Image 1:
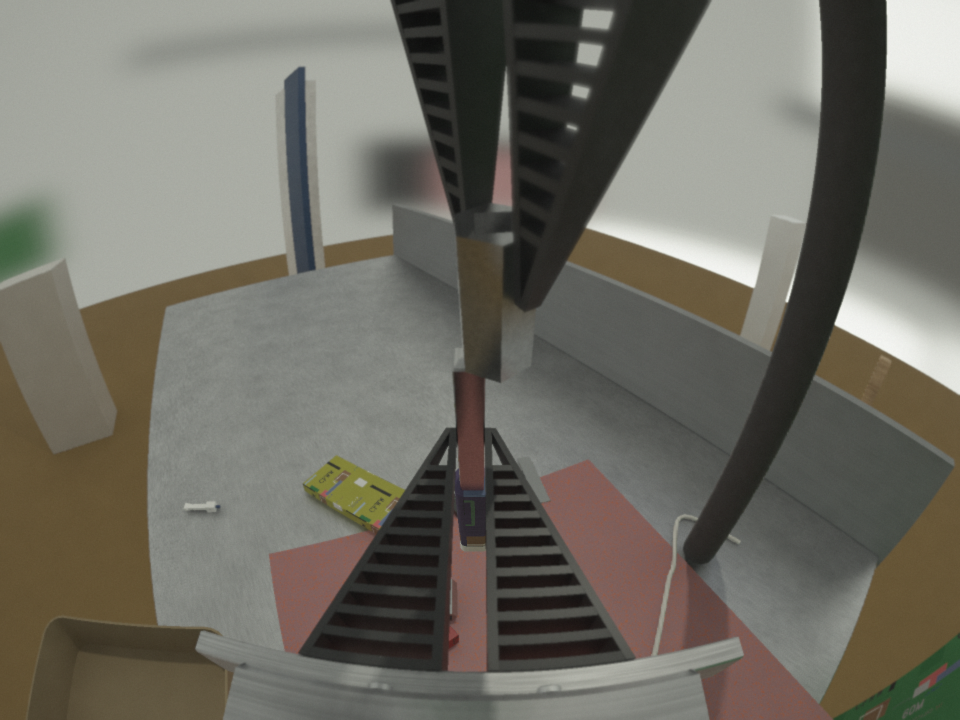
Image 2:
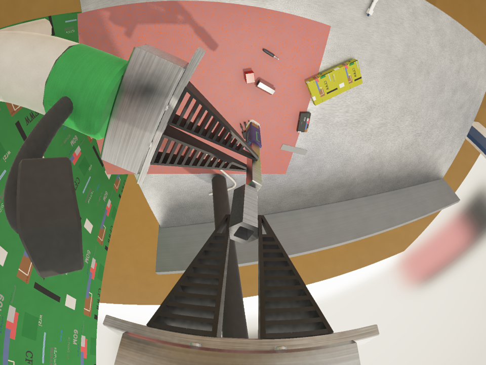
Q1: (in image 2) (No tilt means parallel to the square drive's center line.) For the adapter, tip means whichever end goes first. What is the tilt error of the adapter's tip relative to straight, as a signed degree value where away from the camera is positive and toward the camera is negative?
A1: +2.1°
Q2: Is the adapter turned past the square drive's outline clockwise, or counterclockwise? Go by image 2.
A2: counterclockwise
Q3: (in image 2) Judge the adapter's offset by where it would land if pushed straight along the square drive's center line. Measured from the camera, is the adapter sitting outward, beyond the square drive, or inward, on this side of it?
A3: Outward
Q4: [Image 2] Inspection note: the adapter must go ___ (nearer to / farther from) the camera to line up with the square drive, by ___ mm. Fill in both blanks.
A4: Nearer to, 5.0 mm
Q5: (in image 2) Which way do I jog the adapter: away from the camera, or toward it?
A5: toward
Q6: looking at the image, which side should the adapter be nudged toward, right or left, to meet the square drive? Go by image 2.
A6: right
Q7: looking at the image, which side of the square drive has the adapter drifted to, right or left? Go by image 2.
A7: left
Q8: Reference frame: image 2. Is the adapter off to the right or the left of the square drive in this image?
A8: The left
